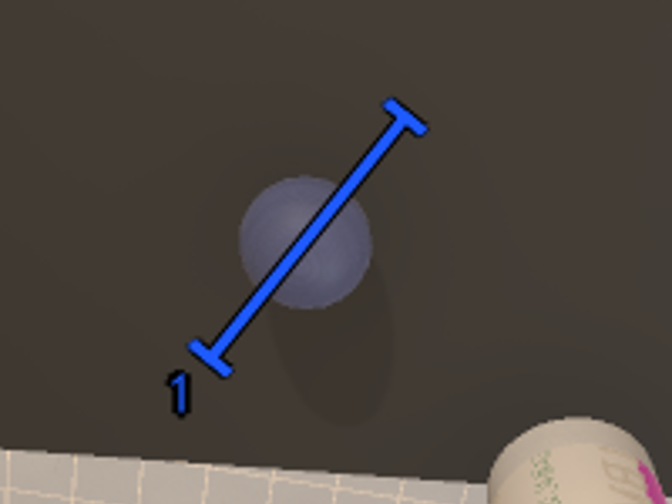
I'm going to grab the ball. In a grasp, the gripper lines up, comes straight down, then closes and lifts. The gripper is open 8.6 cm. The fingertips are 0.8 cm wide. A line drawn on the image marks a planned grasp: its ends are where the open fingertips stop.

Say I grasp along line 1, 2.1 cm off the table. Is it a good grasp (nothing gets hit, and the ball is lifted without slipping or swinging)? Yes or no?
Yes
